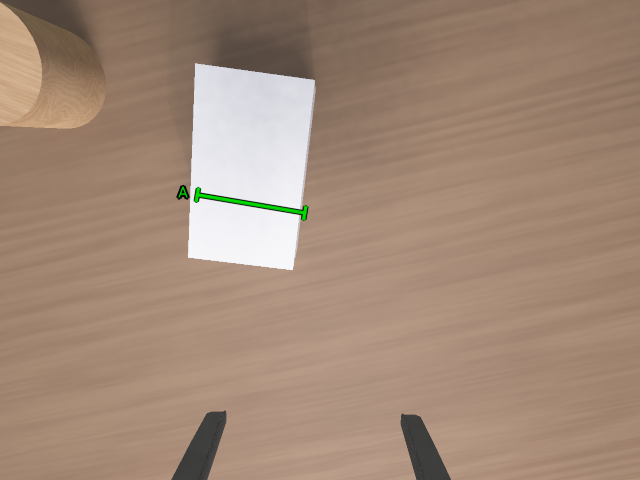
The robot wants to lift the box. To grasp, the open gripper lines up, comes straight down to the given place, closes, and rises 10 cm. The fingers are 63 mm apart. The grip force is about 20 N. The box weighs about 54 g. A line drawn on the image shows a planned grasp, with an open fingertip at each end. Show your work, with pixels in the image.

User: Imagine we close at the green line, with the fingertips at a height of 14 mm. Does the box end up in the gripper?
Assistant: Open fingertips: (197, 194) and (304, 213)
Way in: clear.
The fingers overlap it by 27 mm from their tips.
Width at the pads: 55 mm
Once gripped, the pads press on it head-on.
Weight: about 54 g
Center of mass: (254, 170), 20 mm horizontally from the middle of where it's gripped
The pads can hold that.
Answer: Yes
